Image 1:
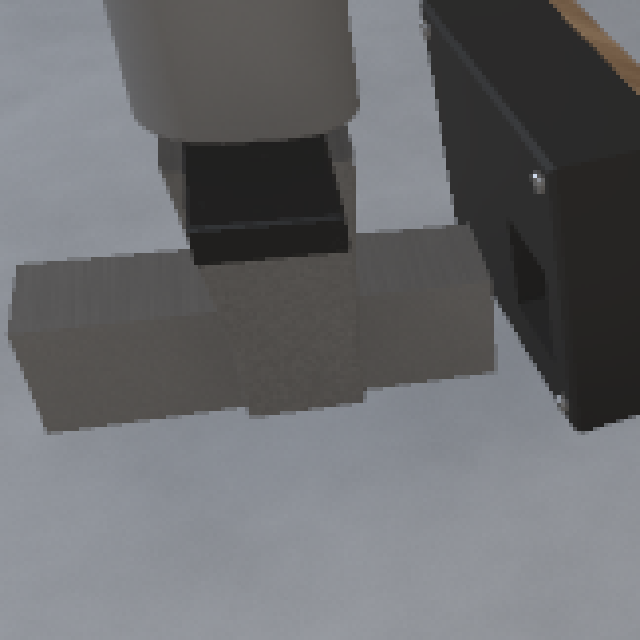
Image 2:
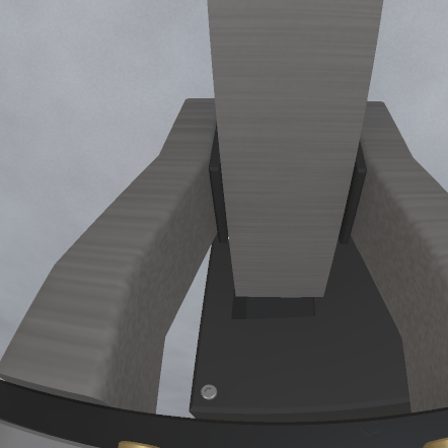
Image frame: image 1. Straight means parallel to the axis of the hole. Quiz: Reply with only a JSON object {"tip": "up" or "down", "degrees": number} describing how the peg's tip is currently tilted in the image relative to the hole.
{"tip": "down", "degrees": 8}

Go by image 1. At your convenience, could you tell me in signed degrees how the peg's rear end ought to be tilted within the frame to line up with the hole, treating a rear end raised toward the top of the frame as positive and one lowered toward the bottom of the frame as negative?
-8°

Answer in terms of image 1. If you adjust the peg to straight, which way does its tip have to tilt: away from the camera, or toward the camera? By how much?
Away from the camera, 2 degrees

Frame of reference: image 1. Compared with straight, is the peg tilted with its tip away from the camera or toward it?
It's tilted with its tip toward the camera.

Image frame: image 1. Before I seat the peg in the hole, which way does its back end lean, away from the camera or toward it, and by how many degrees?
Away from the camera, by 2 degrees.

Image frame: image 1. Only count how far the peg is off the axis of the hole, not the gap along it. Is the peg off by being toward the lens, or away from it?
Away from the lens, 2.9 mm.

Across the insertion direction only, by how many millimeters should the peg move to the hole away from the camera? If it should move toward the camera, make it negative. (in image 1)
-2.9 mm

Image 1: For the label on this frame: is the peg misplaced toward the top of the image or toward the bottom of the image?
Top

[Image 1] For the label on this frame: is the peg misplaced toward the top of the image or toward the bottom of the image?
Top

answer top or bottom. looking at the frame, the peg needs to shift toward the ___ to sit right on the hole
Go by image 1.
bottom
